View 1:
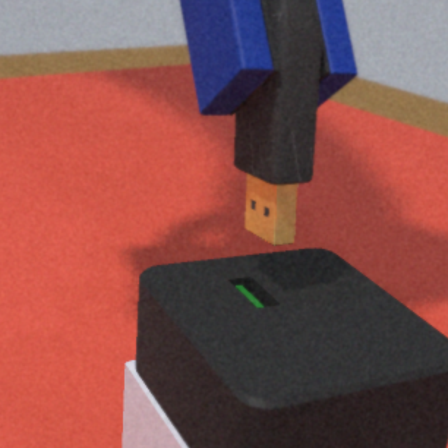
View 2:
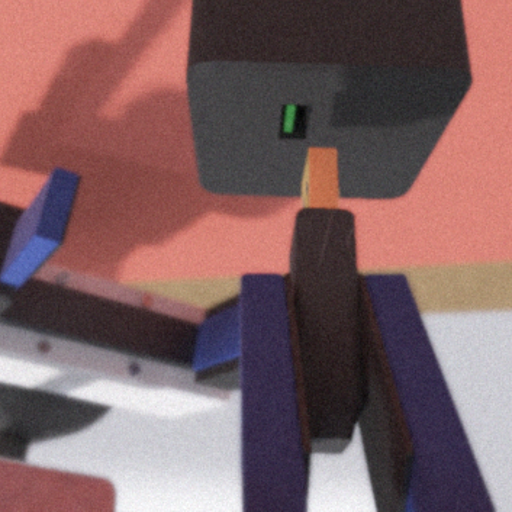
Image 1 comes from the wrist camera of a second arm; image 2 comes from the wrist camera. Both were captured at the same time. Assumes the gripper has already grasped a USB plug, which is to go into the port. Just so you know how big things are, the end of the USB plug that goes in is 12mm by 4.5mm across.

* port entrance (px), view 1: (254, 291)
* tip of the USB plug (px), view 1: (268, 236)
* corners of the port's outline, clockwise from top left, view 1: (228, 279), (251, 276), (281, 304), (257, 308)
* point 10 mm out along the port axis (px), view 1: (259, 244)
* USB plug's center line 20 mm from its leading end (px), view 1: (274, 131)
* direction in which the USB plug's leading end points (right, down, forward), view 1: [-0.05, 0.93, 0.38]
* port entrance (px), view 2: (294, 122)
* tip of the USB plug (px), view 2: (318, 166)
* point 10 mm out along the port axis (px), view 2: (294, 174)
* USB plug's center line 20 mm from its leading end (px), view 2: (321, 280)
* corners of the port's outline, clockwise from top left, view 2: (282, 104), (312, 105), (305, 139), (278, 139)
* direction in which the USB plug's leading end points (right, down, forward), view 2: [0.05, -0.84, 0.54]
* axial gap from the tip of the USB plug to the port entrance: 9.9 mm
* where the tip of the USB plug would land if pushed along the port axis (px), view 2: (317, 114)
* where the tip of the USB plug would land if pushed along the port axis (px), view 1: (263, 282)
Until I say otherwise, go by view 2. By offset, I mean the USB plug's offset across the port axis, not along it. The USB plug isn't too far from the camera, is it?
No, it isn't.
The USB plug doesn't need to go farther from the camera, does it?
Yes, it does.
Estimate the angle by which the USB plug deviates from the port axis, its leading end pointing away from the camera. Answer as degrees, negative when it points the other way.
+7
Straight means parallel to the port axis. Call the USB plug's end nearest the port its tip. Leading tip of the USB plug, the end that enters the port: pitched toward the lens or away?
Away
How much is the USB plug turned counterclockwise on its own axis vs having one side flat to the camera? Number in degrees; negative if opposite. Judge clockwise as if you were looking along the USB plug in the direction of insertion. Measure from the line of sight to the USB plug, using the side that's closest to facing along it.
-7
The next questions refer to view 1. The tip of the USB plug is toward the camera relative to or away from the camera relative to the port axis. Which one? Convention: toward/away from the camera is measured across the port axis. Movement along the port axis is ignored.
away
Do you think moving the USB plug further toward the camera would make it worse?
No
